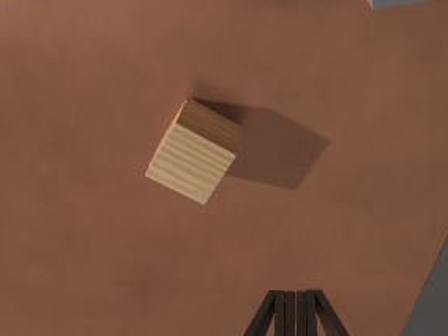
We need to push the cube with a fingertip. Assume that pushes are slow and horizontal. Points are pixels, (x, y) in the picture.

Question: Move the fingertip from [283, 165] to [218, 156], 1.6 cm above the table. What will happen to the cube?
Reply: It slides along with almost no turn.
